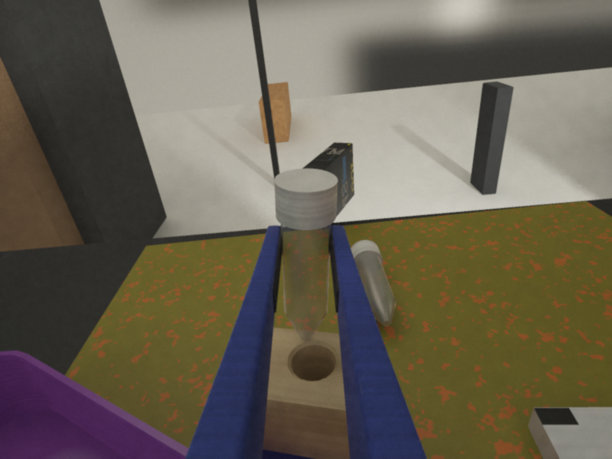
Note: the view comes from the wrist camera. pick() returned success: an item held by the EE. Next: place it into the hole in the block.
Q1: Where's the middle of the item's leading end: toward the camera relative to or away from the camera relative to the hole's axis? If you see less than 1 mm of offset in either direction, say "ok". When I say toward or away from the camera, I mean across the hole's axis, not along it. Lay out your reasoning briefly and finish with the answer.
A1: Leading end at [305, 337], hole at [313, 359]
Gap along the axis ≈ 1.5 mm
Pushed straight in, it lands at [306, 339]
Its miss has a component of 21.0 px away from the camera
Scale that way ≈ 1.76 px/mm
Offset = 21.0 / 1.76 = 11.9 mm
Answer: away
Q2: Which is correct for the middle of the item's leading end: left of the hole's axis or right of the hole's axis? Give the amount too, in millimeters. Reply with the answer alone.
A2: 1.9 mm left
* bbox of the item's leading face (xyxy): [300, 333, 311, 340]
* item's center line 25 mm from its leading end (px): [305, 292]
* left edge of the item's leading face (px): [300, 337]
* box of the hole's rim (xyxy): [290, 342, 335, 378]
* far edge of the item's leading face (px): [305, 333]
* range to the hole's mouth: 16.8 cm
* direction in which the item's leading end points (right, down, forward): [0.00, 0.87, 0.49]
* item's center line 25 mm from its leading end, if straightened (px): [300, 293]
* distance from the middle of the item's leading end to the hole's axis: 12.1 mm
